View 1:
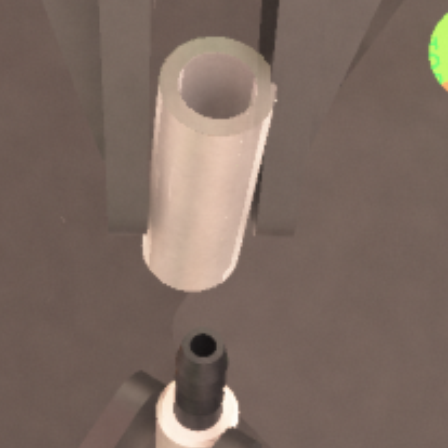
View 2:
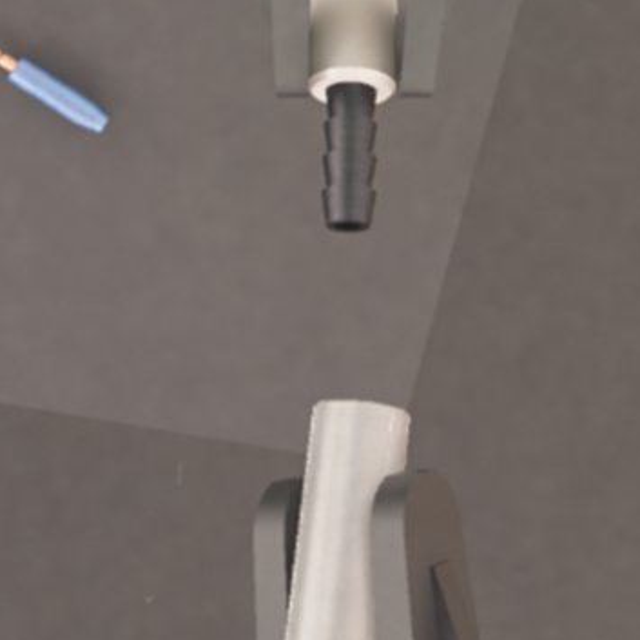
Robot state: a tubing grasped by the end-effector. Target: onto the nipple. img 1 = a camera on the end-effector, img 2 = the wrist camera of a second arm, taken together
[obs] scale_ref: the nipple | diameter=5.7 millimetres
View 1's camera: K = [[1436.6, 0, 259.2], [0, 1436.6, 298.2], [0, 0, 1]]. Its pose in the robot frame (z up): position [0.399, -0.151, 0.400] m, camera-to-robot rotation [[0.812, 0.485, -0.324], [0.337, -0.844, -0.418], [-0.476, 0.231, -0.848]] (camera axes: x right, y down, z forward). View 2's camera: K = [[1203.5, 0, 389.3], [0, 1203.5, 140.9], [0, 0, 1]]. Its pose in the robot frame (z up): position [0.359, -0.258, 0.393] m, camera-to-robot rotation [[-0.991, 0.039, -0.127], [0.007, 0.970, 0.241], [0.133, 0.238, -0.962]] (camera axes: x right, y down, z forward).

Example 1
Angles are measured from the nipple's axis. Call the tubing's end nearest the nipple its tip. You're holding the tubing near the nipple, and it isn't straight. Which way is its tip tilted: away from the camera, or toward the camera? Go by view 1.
away

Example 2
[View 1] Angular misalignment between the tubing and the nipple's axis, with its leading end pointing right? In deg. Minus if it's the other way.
-3

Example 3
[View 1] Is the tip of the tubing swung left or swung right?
It's swung left.

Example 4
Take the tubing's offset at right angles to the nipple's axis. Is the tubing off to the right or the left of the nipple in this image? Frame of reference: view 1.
The left

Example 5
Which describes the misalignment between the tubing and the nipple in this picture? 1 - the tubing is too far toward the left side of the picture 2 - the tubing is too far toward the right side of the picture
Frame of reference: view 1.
1

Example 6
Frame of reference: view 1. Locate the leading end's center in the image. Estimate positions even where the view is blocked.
[190, 249]

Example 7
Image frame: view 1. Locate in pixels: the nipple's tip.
[203, 345]

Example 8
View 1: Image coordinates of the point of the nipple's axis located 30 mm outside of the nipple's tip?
[217, 181]

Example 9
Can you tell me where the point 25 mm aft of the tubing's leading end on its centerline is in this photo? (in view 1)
[214, 104]

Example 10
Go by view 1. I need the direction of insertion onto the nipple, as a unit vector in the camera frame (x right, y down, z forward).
[-0.07, 0.51, 0.86]

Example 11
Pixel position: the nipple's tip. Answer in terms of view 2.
[348, 226]

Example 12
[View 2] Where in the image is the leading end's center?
[361, 409]

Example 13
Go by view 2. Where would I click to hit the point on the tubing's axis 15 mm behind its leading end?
[344, 575]

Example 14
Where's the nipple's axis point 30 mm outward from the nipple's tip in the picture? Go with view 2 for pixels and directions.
[340, 535]

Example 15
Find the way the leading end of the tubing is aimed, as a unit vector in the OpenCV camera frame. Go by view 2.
[0.09, -0.90, 0.42]

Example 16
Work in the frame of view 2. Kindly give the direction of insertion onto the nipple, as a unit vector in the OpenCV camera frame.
[0.01, -0.93, 0.37]

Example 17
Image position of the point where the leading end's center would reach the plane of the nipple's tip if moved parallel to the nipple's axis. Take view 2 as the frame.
[365, 224]

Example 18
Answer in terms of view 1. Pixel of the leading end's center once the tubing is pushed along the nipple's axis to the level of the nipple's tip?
[184, 343]
